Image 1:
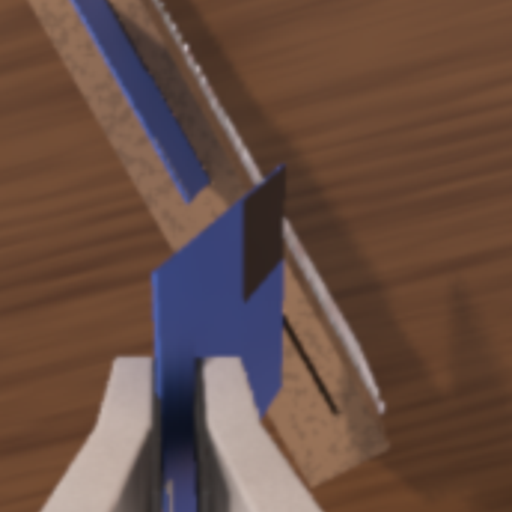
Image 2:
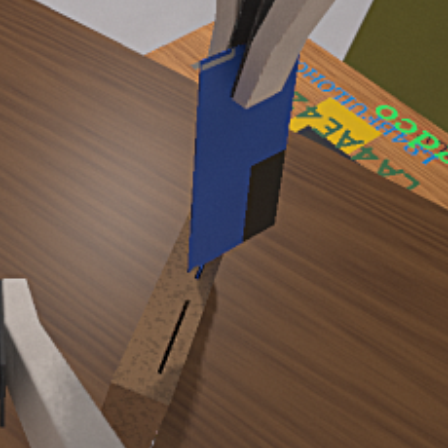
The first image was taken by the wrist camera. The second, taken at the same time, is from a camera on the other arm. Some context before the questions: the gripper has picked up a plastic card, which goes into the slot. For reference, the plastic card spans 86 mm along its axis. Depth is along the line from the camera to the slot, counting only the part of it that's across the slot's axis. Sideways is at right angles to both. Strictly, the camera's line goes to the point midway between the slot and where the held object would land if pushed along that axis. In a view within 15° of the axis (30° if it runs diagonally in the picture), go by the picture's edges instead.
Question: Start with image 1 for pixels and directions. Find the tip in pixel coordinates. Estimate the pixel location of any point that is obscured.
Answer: (282, 280)
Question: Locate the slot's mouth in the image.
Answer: (290, 332)
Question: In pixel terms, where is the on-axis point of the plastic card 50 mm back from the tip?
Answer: (222, 354)
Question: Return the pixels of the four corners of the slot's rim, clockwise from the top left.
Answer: (240, 249), (246, 246), (339, 412), (333, 415)
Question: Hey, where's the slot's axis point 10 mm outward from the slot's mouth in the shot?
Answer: (290, 340)
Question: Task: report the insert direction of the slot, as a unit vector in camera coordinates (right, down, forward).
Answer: [0.12, -0.32, 0.94]
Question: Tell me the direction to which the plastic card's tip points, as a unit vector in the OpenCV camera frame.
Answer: [0.33, -0.42, 0.84]
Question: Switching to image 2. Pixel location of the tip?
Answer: (232, 248)
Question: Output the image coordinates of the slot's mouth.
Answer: (174, 334)
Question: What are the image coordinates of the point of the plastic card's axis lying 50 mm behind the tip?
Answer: (244, 136)
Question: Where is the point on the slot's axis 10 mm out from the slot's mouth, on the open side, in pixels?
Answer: (181, 318)
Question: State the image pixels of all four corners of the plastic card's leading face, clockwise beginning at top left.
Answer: (189, 271), (271, 225), (272, 226), (191, 272)
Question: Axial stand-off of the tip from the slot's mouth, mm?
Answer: 40 mm
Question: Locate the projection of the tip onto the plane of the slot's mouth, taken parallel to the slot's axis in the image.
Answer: (202, 315)
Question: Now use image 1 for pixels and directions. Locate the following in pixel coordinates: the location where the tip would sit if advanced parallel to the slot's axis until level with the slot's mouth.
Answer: (283, 254)
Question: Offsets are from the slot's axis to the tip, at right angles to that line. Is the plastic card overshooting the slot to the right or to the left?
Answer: left
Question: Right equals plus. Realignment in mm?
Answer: 3 mm
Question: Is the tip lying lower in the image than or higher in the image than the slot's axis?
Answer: higher
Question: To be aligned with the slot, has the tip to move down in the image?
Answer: yes
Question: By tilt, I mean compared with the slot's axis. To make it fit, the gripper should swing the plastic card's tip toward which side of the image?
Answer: Left
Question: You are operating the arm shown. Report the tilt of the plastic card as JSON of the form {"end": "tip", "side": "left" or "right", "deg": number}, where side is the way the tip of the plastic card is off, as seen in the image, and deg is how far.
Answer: {"end": "tip", "side": "right", "deg": 12.6}
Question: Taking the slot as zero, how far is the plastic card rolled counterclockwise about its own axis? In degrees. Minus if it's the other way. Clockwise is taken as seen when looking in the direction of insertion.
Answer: -30.4
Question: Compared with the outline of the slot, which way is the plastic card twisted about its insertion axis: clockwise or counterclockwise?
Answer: It's twisted clockwise.
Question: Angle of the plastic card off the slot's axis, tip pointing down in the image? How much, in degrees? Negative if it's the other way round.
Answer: -7.4
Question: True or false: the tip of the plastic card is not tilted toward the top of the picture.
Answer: False
